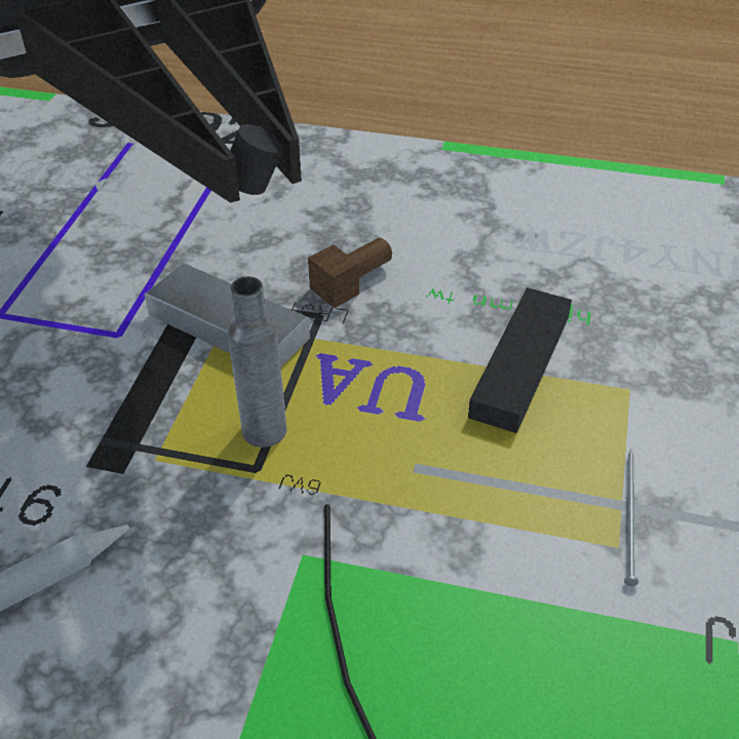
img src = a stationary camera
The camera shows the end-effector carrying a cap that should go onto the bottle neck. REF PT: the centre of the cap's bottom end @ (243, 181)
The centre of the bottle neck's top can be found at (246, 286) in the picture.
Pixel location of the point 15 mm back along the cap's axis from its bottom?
(260, 141)
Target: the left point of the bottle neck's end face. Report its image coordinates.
(230, 288)
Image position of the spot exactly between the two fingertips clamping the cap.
(264, 171)
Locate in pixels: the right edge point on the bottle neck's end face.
(262, 284)
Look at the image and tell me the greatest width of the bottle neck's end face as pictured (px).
33 px
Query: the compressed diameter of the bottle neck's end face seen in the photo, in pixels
21 px
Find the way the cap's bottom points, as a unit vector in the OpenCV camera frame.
[-0.42, 0.71, 0.56]
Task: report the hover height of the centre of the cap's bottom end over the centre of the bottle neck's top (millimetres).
45.2 mm
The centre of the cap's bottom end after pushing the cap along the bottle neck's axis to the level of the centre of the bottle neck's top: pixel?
(256, 291)
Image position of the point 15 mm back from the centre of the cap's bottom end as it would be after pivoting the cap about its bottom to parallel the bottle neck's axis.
(238, 139)
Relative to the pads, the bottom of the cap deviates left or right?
left
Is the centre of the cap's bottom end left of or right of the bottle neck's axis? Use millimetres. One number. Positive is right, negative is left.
3.1
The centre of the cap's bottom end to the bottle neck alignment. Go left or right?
left
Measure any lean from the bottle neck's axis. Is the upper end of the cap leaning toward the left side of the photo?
No
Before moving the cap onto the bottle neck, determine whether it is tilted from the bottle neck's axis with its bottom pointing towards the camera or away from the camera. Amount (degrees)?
towards, 2.5 degrees
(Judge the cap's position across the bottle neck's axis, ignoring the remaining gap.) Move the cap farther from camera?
Yes
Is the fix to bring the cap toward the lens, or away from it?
Away from the lens, 3.3 mm.
